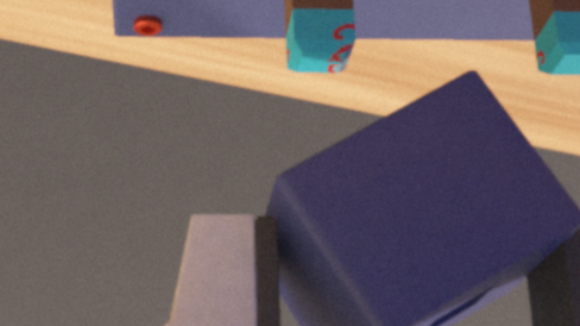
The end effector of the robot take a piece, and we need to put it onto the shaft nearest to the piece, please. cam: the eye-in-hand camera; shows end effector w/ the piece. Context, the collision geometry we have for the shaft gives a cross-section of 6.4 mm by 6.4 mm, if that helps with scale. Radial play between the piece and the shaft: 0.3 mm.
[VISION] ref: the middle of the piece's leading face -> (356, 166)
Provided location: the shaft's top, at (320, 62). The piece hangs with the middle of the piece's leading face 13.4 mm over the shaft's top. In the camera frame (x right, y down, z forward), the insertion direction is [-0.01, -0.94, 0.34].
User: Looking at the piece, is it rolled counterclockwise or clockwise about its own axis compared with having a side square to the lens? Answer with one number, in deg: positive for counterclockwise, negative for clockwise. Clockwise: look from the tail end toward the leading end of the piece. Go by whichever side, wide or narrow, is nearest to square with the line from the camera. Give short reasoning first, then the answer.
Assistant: Across its leading end, its midline runs from (261, 219) to (446, 116)
Square to the camera, that would run from (264, 229) to (451, 102)
So it's rolled about 21° clockwise
=> -21

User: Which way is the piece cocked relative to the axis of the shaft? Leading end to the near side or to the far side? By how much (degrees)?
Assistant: Near side, 6 deg

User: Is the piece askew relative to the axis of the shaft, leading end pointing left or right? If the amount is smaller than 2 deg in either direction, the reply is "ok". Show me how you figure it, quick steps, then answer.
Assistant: Leading end at (356, 166)
10 mm back along its center line: (413, 250)
If it were straight, that would be at (362, 263)
The difference has a component of 52.5 px right
At about 10.61 px/mm, that's 52.5 / 10.61 = 4.9 mm
Its tail end leans asin(4.9 / 10) = 29° that way, so its leading end points left
=> Left

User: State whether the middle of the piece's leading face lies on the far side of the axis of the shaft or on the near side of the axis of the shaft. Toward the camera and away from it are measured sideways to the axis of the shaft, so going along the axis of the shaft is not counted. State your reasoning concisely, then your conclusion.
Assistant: Leading end at (356, 166), shaft at (320, 62)
Gap along the axis ≈ 13.4 mm
Pushed straight on, it lands at (348, 46)
Its miss has a component of 14.2 px to the near side
Scale that way ≈ 4.62 px/mm
Offset = 14.2 / 4.62 = 3.1 mm
=> Near side

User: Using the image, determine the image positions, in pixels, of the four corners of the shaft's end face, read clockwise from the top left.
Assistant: (302, 52), (345, 52), (338, 73), (297, 72)

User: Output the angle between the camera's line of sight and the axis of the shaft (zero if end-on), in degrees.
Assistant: 62 deg
